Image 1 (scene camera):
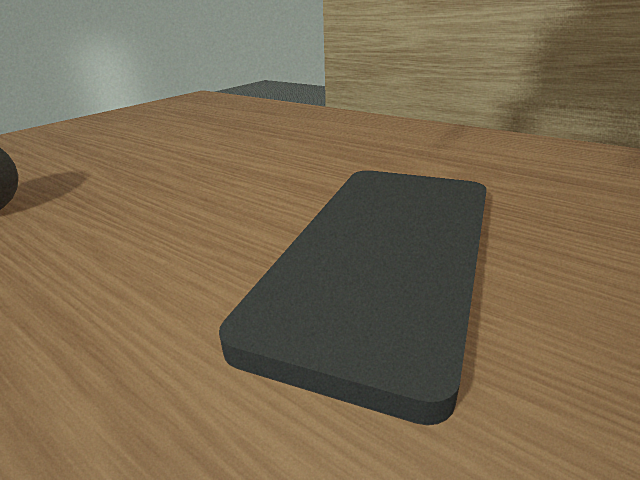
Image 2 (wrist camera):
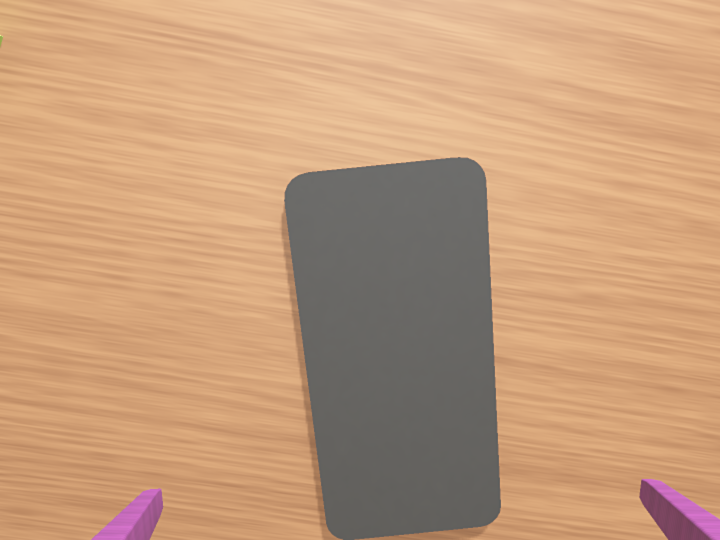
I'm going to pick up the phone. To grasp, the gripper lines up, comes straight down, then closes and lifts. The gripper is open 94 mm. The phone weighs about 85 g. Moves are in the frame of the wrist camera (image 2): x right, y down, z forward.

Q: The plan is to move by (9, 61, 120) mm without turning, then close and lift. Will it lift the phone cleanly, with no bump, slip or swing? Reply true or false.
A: true

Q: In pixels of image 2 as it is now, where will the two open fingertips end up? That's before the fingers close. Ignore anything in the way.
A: (292, 515) and (509, 511)

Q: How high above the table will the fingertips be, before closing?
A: 5 mm
